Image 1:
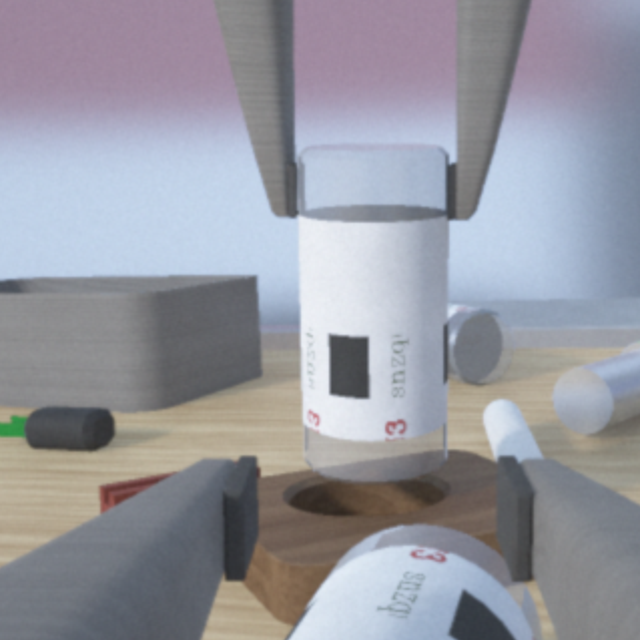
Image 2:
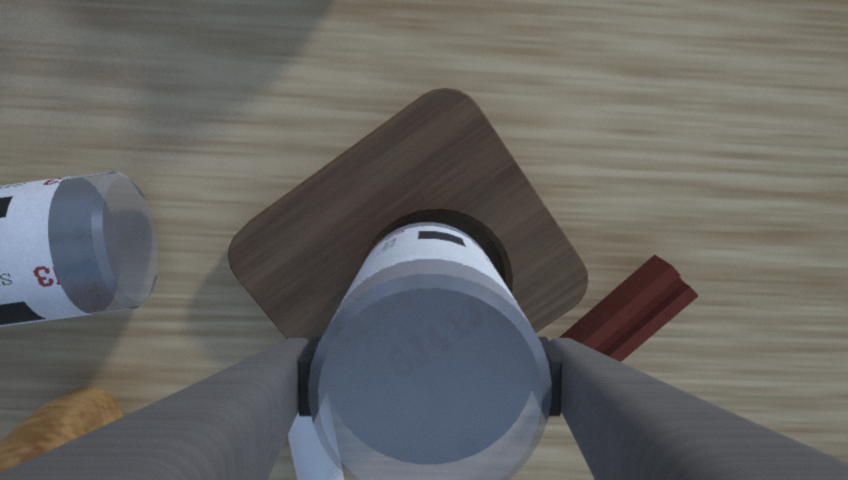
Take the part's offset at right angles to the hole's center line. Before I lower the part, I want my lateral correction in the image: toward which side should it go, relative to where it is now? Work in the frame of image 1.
The left.
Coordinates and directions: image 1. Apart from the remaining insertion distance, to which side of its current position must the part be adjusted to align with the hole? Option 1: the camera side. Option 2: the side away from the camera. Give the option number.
2
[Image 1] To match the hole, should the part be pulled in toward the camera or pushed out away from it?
Pushed out
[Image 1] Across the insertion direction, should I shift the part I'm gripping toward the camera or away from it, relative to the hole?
I should shift it away from the camera.
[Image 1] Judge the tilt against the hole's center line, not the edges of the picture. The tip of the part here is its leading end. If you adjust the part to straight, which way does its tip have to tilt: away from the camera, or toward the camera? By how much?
Toward the camera, 6.6 degrees
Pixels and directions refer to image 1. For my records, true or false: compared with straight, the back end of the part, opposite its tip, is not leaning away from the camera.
True
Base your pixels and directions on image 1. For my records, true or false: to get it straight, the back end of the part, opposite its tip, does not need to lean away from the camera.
False
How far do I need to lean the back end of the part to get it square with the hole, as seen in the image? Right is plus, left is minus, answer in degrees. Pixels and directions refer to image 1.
-1.8°
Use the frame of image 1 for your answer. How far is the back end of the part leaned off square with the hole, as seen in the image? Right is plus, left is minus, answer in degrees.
1.8°
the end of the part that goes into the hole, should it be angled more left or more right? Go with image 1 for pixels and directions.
right
